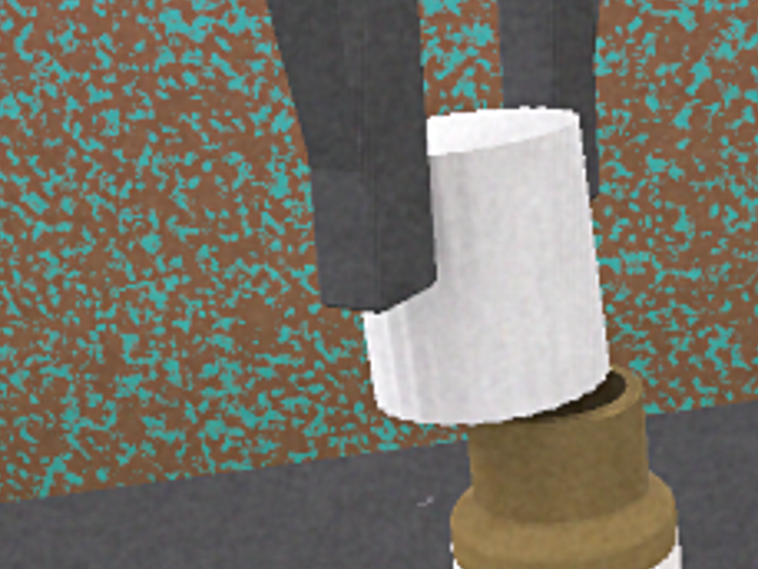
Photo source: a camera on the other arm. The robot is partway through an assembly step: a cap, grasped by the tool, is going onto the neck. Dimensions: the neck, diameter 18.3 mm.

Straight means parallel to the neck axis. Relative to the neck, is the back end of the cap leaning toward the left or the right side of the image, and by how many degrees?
Toward the left side, 3 degrees

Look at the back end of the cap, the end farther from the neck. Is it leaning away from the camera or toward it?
Away

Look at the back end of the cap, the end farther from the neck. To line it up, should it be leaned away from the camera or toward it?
Toward it

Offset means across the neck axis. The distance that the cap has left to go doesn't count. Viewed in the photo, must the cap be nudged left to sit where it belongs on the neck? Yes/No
No

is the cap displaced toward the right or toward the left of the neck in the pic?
toward the left
